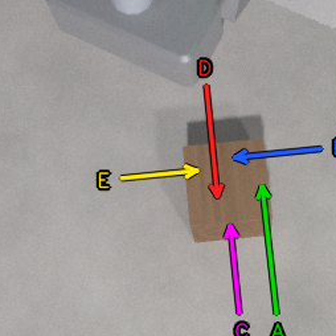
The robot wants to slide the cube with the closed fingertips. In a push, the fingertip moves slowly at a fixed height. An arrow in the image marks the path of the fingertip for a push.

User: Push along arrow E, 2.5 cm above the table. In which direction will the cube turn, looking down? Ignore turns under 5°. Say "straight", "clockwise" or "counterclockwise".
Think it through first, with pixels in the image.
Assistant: The push goes from (121, 178) to (196, 170).
In the image, it goes mostly right.
The center of mass is at (228, 192). Projected to the push's height, it's at (227, 188).
The push's line passes above the center of mass.
Pushing right, above the center of mass, turns it clockwise.
Answer: clockwise
